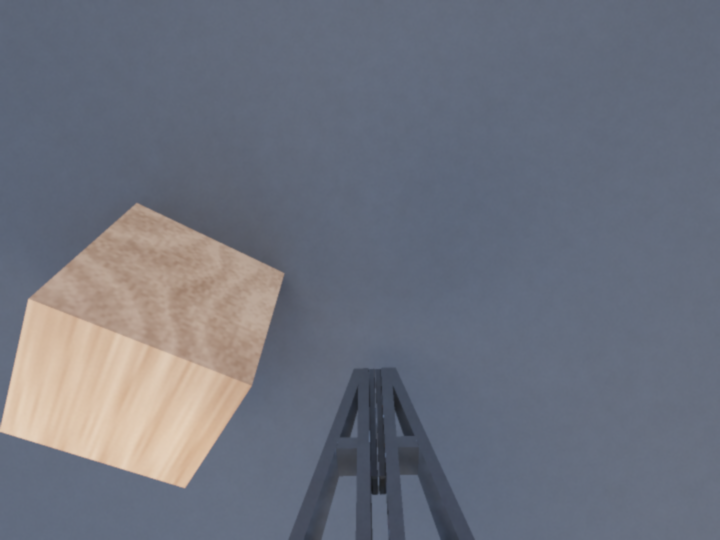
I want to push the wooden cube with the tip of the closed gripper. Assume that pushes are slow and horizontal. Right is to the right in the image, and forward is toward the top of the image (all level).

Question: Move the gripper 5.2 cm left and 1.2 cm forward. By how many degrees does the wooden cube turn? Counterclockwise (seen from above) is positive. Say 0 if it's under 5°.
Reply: 0

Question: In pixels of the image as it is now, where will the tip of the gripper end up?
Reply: [201, 346]

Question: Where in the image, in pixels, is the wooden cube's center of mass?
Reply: [160, 342]

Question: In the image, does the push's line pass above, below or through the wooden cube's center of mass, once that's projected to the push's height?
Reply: Through it

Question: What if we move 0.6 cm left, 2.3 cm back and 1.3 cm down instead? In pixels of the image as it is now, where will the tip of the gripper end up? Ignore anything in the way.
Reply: [357, 394]
